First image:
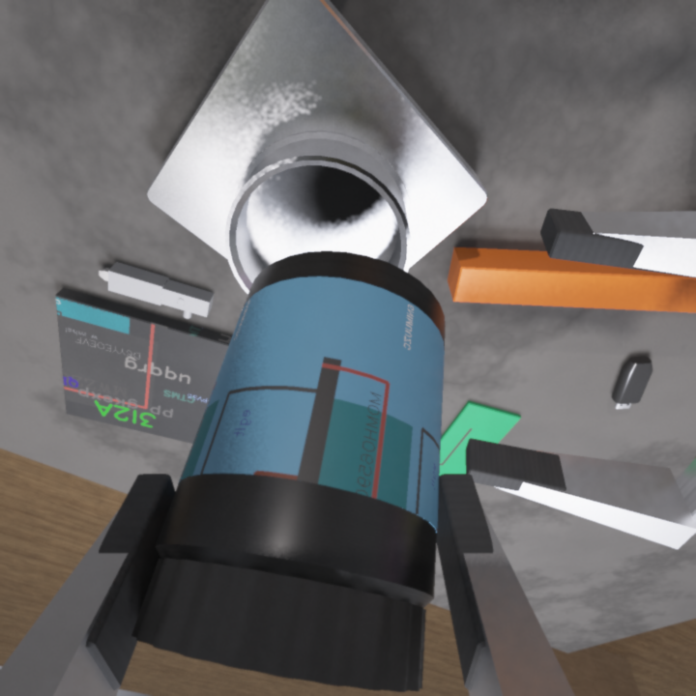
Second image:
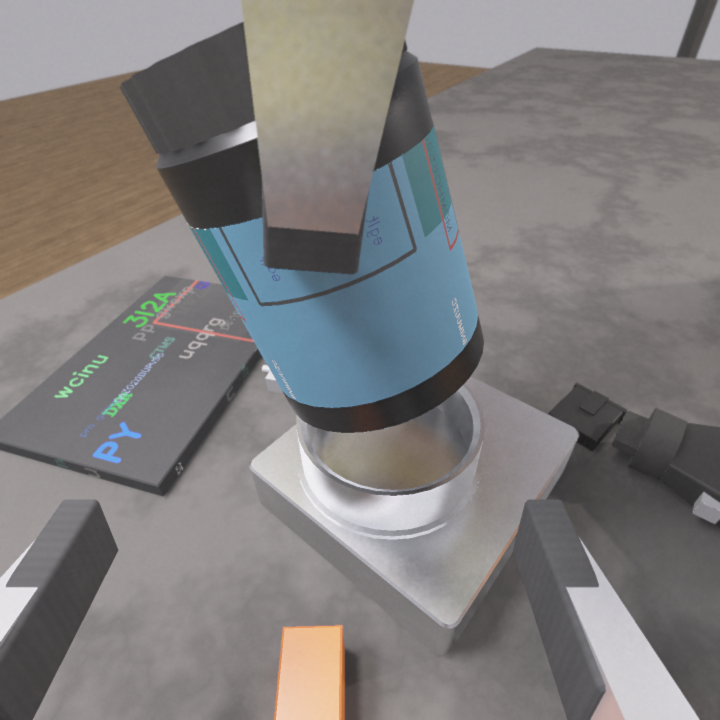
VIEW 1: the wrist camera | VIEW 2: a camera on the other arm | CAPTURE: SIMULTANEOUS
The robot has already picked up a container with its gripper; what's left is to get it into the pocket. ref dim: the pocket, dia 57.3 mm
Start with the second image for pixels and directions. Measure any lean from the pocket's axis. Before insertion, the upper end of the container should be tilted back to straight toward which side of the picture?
Right
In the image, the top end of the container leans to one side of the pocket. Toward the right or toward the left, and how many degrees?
Toward the left, 18°
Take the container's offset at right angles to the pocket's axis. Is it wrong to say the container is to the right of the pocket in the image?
Yes
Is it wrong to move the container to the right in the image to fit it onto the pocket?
No
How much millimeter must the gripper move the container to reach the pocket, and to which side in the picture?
2.1 mm to the right
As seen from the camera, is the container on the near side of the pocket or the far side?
near
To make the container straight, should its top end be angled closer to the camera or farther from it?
It should be angled closer to the camera.
